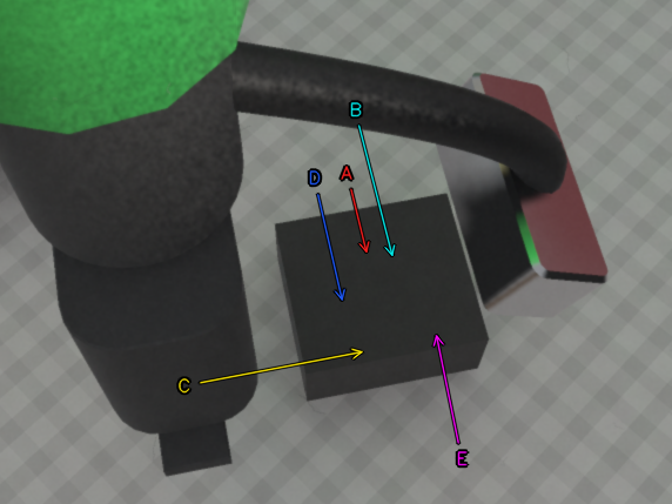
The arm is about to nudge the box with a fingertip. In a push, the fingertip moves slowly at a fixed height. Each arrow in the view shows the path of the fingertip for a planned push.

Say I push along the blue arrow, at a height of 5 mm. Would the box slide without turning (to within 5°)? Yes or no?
No
